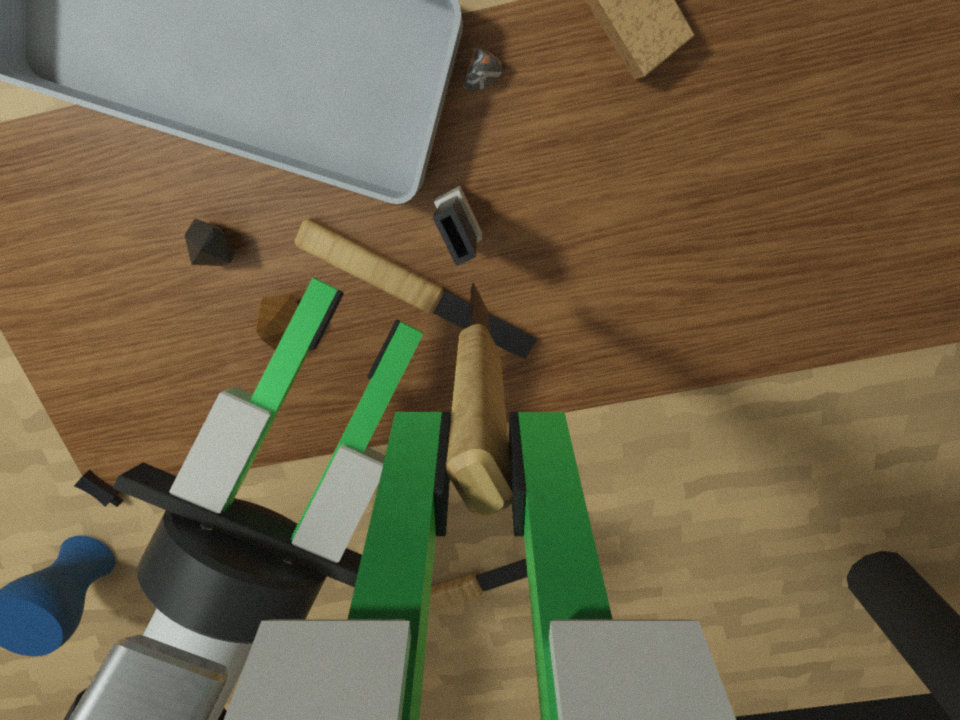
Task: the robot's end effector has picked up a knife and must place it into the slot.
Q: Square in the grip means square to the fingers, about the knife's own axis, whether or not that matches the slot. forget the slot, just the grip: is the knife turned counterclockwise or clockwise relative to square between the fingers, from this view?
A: counterclockwise
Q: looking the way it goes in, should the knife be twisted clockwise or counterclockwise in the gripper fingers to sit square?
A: clockwise
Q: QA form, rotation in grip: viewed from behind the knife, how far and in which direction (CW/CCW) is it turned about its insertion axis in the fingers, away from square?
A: 26° CCW
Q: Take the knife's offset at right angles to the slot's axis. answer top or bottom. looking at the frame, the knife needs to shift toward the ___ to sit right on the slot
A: top
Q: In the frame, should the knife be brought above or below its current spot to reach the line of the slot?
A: Above
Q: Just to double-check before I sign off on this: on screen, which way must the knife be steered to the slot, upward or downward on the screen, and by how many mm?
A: Upward, 24.8 mm
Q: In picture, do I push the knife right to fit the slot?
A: No
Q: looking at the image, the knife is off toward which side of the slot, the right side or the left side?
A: the right side
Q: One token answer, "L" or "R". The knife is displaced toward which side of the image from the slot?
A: R
